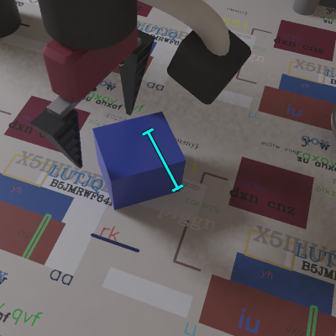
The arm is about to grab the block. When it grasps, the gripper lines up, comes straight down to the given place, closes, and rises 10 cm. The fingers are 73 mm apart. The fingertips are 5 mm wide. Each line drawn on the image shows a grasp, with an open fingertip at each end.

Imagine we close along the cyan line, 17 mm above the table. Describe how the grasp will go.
It's held firmly, and lifts cleanly.
